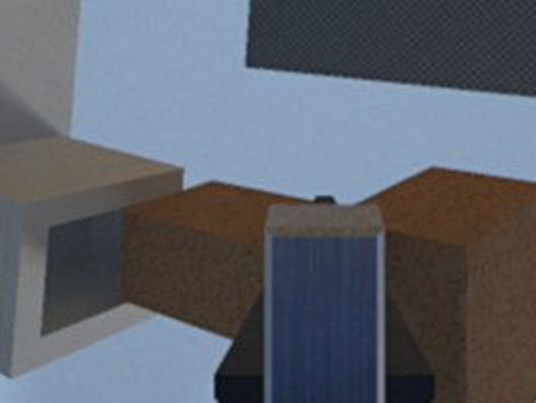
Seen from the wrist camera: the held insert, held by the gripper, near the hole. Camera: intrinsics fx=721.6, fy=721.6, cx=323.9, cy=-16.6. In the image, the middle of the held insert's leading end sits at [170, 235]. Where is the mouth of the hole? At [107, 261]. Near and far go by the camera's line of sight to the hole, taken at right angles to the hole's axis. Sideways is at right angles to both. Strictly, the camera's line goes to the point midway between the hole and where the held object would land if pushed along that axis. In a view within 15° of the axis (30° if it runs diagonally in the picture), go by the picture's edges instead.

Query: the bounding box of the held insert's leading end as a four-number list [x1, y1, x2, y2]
[121, 179, 212, 300]

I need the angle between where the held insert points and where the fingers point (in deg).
56.4°

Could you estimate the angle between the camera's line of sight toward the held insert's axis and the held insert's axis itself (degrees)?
47.5°

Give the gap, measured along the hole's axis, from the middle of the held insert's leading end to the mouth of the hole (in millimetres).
2 mm

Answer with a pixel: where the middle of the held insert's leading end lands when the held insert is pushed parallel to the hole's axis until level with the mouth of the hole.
[164, 233]

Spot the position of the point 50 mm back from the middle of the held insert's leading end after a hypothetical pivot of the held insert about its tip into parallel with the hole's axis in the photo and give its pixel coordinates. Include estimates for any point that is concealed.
[322, 288]

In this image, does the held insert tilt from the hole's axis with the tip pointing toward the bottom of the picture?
Yes

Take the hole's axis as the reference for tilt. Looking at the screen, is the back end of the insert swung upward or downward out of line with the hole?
upward

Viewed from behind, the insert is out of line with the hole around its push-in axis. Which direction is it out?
Counterclockwise

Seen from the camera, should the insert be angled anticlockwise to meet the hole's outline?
No

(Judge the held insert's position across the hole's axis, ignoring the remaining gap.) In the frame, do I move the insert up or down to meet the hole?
down

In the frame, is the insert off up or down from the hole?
up

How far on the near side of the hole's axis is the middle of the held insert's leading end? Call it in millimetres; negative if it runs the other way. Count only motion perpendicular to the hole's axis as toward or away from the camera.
-16

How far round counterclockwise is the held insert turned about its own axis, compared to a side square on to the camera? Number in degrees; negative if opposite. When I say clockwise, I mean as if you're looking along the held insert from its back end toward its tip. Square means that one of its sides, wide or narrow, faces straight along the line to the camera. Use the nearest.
26.1
